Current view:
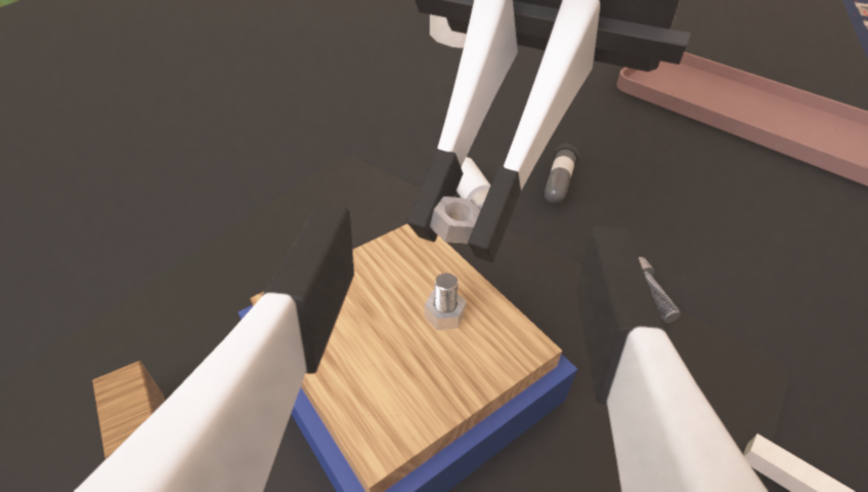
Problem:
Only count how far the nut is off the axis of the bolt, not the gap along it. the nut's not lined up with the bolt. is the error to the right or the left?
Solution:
to the right

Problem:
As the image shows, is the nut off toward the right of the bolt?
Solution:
Yes

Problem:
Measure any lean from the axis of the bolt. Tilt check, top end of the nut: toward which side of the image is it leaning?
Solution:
Right
